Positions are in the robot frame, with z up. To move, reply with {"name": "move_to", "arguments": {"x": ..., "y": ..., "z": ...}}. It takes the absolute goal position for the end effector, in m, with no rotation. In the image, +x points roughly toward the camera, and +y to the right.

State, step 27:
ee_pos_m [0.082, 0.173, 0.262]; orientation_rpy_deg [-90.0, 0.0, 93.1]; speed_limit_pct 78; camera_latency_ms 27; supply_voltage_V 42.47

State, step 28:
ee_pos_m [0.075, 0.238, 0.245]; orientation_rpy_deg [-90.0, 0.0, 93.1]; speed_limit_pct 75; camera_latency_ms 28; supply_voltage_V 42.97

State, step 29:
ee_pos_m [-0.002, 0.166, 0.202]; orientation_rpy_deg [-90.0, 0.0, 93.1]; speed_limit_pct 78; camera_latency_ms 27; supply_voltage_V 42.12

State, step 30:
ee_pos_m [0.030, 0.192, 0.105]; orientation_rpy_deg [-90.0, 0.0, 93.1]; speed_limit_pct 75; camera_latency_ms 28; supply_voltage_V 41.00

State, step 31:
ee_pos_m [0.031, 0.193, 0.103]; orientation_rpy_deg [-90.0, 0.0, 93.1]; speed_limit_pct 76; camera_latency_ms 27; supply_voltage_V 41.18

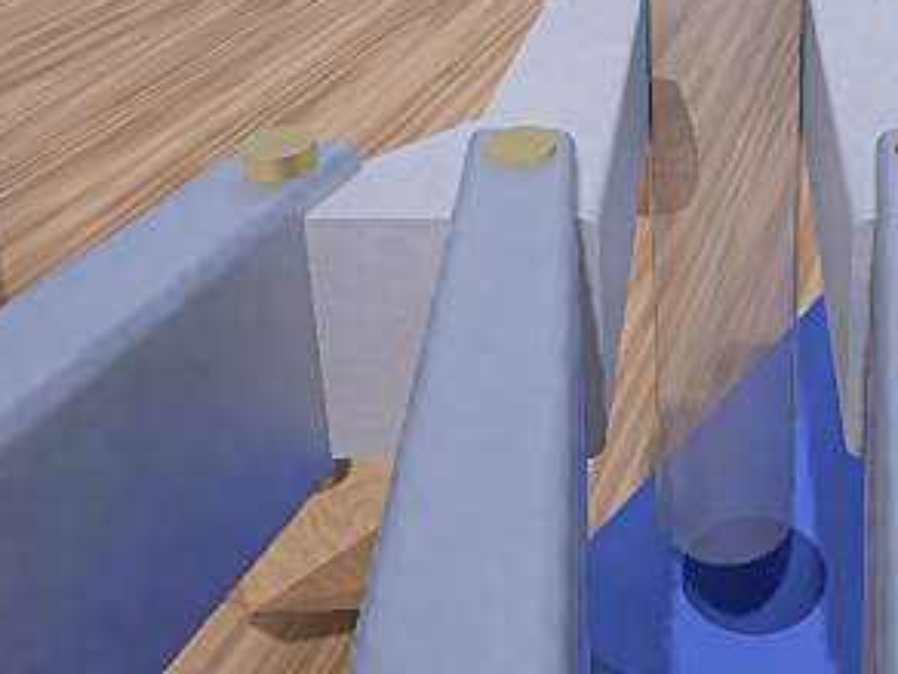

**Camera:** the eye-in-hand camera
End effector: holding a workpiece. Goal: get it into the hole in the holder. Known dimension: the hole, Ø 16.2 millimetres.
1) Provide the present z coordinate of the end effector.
0.103
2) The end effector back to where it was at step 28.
{"name": "move_to", "arguments": {"x": 0.075, "y": 0.238, "z": 0.245}}
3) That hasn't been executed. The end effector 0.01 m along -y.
{"name": "move_to", "arguments": {"x": 0.031, "y": 0.183, "z": 0.103}}
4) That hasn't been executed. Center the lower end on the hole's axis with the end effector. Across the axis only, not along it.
{"name": "move_to", "arguments": {"x": 0.034, "y": 0.196, "z": 0.103}}
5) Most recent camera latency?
27 ms
